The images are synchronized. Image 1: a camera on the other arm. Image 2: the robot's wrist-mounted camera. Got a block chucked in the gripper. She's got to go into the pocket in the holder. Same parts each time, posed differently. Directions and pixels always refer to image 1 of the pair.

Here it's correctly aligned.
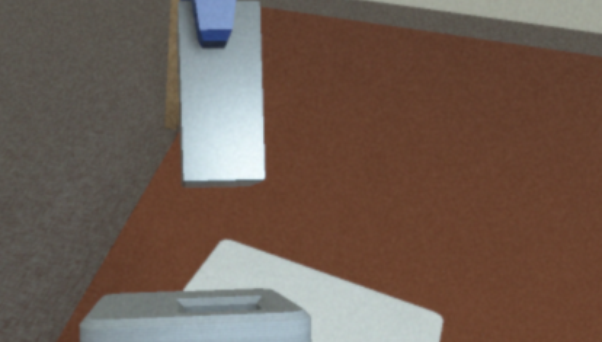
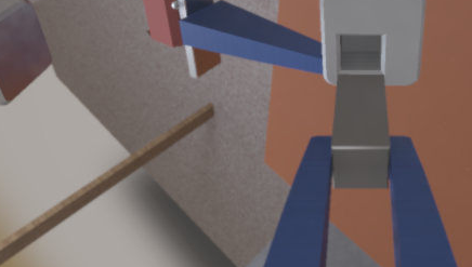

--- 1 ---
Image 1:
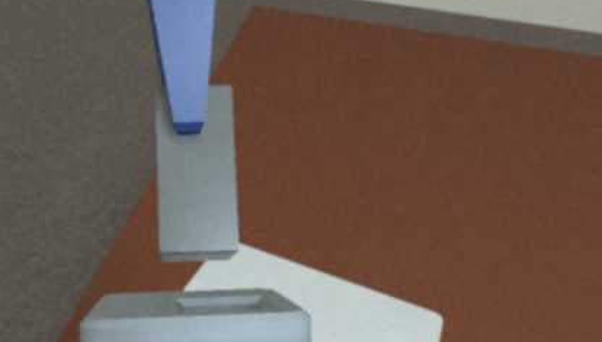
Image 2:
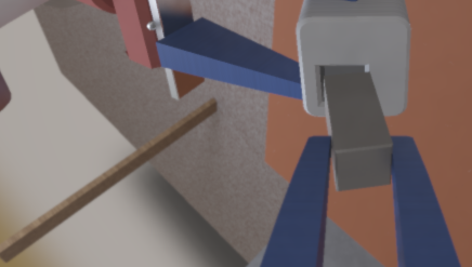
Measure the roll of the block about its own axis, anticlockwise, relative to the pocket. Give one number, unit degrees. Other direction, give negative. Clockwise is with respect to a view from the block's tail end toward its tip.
-0.9
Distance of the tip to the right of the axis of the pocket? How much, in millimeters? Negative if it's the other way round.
-5
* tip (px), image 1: (197, 257)
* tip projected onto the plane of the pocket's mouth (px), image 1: (199, 302)
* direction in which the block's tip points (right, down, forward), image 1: [0.03, 0.99, -0.13]

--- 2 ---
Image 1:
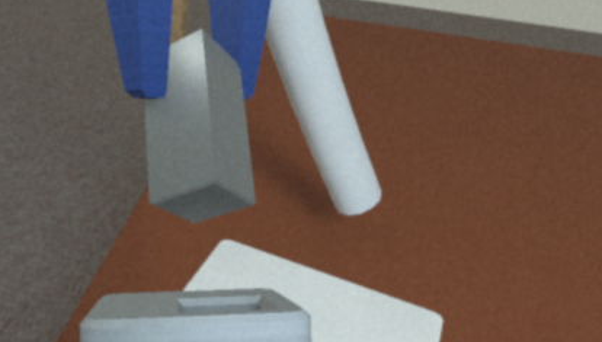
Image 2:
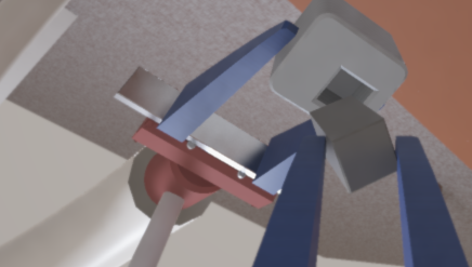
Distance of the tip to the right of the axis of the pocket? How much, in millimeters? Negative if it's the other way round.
-4
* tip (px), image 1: (203, 205)
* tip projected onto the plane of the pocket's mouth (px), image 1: (206, 305)
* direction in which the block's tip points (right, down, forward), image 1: [0.07, 0.94, -0.32]

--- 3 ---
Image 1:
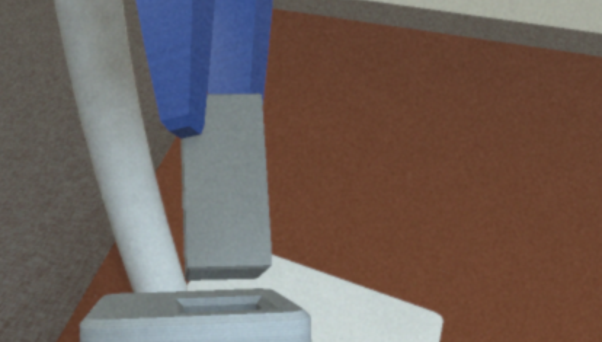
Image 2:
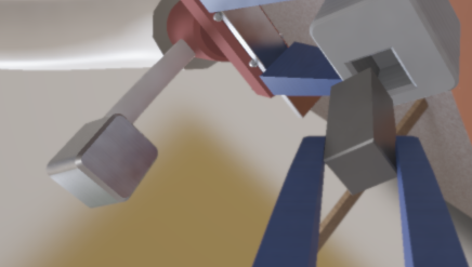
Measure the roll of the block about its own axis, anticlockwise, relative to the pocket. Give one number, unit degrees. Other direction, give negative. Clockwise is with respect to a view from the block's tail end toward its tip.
-0.1
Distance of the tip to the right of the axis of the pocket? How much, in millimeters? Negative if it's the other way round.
+1
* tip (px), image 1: (225, 274)
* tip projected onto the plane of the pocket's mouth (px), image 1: (226, 307)
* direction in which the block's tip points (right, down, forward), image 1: [0.03, 0.98, -0.20]

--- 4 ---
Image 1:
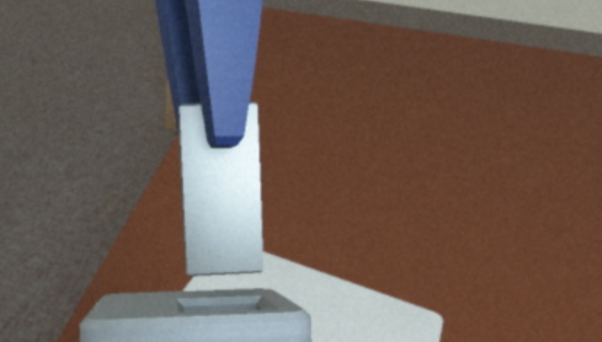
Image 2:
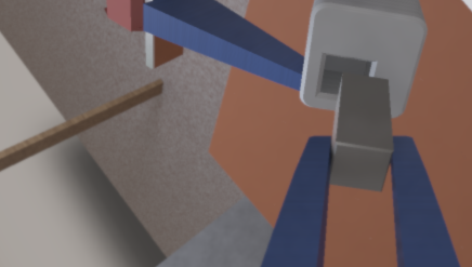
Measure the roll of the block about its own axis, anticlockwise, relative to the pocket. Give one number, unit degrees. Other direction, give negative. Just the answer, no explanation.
-0.1
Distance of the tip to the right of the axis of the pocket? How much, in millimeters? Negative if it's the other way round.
0
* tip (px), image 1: (221, 270)
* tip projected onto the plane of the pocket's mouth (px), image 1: (222, 299)
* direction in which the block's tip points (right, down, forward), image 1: [0.04, 1.00, 0.05]
